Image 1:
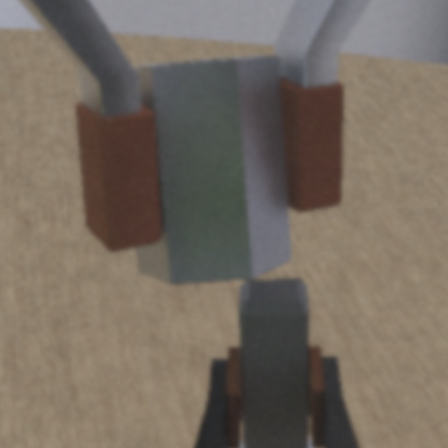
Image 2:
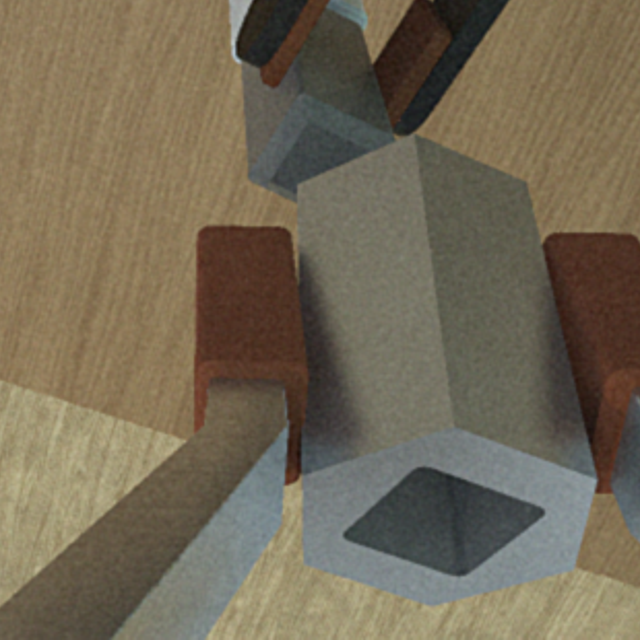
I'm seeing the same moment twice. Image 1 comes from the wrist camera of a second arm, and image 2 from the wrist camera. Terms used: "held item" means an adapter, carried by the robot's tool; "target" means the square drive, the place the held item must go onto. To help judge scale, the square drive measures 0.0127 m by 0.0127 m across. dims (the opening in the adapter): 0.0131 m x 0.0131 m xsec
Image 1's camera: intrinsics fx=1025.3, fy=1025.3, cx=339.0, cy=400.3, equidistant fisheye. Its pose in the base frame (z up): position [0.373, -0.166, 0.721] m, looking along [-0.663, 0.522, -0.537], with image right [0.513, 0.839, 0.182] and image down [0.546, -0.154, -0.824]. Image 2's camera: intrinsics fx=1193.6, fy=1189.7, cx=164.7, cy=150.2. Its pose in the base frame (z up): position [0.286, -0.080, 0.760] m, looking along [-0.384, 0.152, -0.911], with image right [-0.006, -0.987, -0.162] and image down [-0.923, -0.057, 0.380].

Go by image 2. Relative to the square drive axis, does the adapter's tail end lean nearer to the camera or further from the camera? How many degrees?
further, 11.0 degrees

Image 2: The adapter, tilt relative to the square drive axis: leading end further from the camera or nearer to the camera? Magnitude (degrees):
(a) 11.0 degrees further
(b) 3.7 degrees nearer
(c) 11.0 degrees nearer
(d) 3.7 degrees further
c
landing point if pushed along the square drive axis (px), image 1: (215, 289)
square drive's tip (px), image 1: (273, 289)

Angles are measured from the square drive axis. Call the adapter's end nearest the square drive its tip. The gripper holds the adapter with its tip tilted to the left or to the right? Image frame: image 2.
The tip is tilted to the right.

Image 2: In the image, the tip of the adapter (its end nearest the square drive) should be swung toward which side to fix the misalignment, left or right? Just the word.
left
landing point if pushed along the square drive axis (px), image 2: (401, 207)
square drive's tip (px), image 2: (322, 167)
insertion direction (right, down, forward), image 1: [-0.02, 0.85, 0.53]

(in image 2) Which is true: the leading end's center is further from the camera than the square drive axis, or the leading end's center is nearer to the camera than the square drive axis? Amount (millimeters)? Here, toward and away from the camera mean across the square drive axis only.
further, 7.3 mm

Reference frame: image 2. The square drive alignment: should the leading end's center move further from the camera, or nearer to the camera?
nearer
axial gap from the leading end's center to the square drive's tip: 4.4 mm
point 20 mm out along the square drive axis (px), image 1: (272, 185)

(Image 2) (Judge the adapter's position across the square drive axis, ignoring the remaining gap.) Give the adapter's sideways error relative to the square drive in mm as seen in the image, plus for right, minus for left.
+7.6 mm

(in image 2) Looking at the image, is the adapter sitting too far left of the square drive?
No
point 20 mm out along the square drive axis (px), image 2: (340, 267)

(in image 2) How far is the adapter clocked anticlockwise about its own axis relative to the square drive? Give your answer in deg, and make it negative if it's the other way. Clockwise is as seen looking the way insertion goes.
+1.1

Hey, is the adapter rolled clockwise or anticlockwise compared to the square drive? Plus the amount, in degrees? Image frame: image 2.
anticlockwise, 1.1 degrees
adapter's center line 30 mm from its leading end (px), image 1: (201, 100)
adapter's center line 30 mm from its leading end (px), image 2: (434, 455)
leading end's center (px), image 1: (214, 267)
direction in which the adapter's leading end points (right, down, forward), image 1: [0.05, 0.94, 0.35]
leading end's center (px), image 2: (407, 228)
